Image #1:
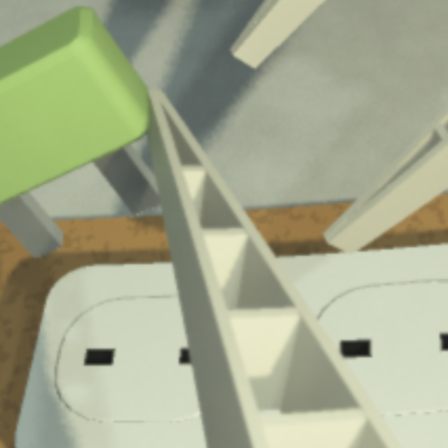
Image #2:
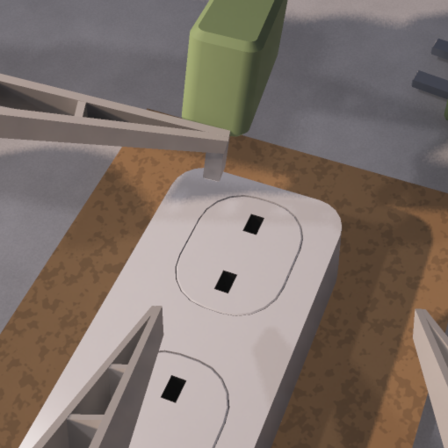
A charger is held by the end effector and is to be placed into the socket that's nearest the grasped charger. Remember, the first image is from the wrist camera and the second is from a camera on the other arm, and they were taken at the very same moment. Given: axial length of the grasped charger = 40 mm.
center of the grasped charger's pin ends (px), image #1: (98, 225)
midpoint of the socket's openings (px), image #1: (146, 356)
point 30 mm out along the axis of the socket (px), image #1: (117, 279)
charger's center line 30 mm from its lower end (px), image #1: (9, 114)
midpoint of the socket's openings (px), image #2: (240, 252)
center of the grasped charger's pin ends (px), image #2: (223, 149)
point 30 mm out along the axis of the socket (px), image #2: (232, 192)
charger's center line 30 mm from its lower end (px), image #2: (240, 38)
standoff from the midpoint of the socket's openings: 48.2 mm
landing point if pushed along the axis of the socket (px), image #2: (237, 253)
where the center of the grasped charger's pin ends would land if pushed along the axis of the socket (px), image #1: (148, 359)

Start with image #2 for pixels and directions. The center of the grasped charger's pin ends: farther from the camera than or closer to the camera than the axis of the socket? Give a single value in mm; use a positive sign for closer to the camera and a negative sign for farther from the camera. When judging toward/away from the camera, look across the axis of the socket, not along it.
0.1

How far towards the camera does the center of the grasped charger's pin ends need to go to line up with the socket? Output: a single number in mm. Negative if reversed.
-0.1

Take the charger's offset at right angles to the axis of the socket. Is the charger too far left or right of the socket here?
left

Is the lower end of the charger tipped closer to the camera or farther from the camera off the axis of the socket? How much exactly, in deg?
closer, 15°

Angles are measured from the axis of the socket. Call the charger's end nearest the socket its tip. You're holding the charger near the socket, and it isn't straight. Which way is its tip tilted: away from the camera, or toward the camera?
toward

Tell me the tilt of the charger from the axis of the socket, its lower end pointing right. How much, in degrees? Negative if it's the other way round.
-13

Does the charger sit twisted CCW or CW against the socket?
It sits twisted 10° CCW.

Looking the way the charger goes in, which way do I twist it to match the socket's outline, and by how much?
Clockwise, 10°

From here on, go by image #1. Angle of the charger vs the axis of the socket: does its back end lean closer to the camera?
no

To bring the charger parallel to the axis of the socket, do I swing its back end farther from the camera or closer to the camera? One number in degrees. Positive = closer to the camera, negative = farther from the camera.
12
